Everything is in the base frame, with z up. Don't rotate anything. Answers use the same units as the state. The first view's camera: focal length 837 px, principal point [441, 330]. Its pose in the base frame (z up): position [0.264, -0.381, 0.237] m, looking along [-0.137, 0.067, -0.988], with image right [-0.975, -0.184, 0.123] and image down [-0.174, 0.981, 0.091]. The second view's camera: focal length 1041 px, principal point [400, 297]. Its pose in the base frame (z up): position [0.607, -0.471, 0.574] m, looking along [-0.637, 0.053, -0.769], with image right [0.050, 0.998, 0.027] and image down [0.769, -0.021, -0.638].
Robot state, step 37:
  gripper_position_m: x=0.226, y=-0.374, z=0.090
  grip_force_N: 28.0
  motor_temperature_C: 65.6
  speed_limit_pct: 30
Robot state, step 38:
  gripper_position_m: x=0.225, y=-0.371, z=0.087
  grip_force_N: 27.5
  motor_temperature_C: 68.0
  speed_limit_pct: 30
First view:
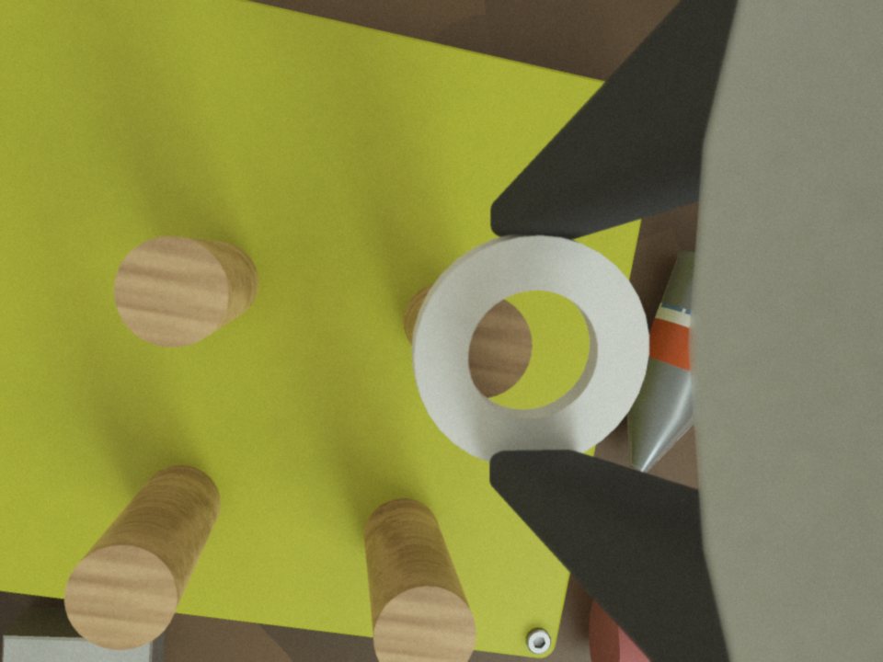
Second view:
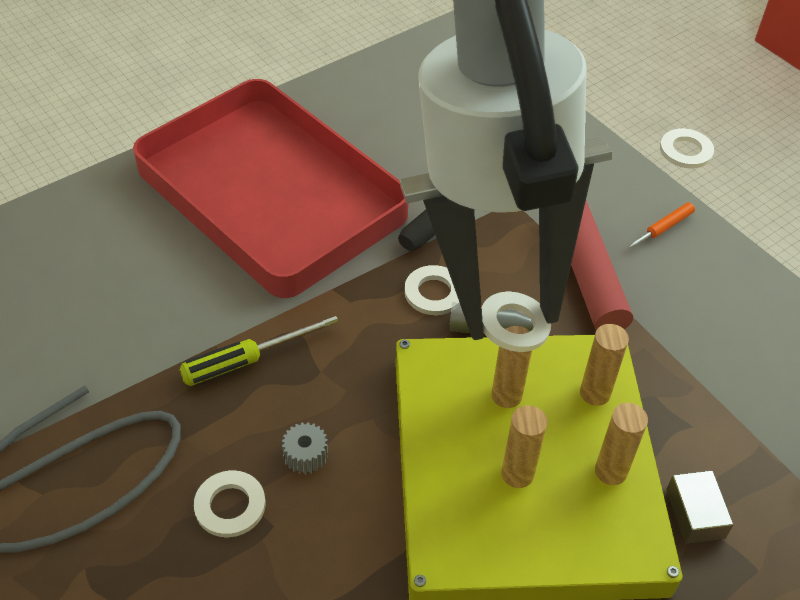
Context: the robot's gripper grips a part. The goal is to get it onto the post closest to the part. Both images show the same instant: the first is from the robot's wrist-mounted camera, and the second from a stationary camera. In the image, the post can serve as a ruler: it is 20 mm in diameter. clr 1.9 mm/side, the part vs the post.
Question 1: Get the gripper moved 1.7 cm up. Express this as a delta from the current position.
x=0.000, y=0.000, z=0.017

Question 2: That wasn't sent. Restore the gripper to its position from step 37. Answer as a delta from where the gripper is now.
x=0.001, y=-0.003, z=0.003
